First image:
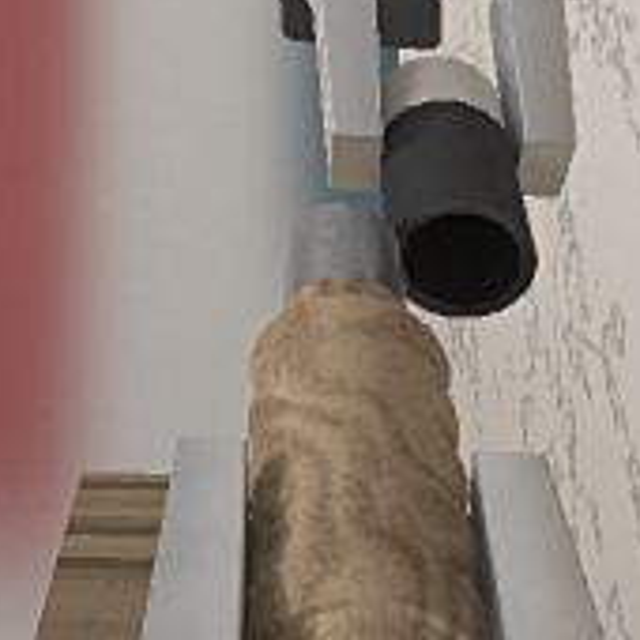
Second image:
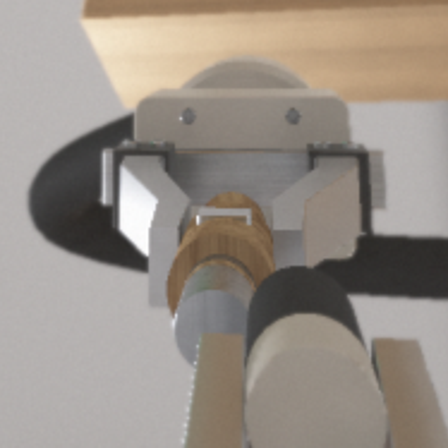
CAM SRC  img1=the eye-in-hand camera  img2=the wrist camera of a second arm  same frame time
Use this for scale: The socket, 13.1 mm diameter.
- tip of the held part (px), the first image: (340, 247)
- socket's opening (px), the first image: (462, 263)
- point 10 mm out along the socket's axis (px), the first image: (474, 332)
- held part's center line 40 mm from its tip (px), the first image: (362, 587)
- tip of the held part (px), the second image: (213, 331)
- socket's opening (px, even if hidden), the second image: (301, 322)
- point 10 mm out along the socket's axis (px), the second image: (297, 298)
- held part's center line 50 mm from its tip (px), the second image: (229, 242)
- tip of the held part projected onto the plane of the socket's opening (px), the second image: (213, 332)
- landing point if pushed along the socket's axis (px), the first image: (340, 245)
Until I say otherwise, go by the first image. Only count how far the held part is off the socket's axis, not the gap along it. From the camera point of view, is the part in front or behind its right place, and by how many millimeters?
In front, 3.2 mm
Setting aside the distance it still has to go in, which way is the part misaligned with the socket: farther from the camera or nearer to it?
Nearer
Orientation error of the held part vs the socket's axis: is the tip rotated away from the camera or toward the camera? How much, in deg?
away, 1°
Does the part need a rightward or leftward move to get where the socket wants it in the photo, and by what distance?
Rightward, 13.3 mm
